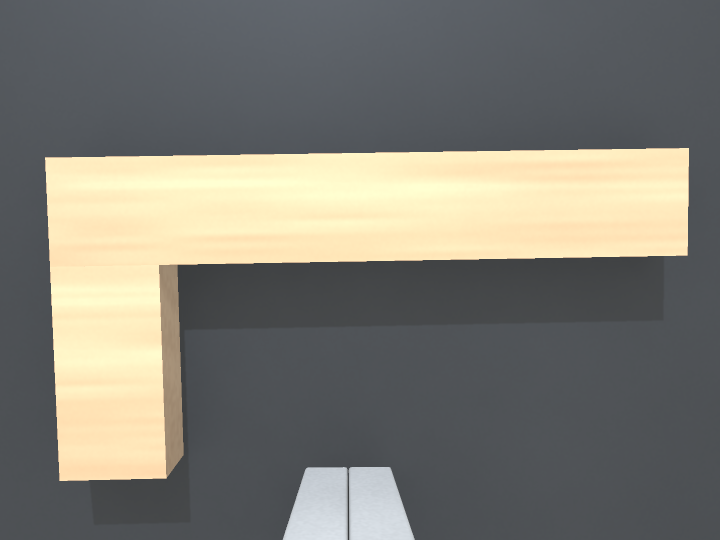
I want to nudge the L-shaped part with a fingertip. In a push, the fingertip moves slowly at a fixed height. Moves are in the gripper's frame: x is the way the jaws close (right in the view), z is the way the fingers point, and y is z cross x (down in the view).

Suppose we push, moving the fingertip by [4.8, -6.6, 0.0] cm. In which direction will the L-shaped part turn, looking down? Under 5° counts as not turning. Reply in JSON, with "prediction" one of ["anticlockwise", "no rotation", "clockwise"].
{"prediction": "anticlockwise"}

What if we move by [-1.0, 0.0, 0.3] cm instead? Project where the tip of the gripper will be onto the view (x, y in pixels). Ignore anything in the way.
[297, 516]

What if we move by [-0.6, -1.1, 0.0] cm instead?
[318, 469]

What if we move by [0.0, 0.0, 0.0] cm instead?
[348, 522]
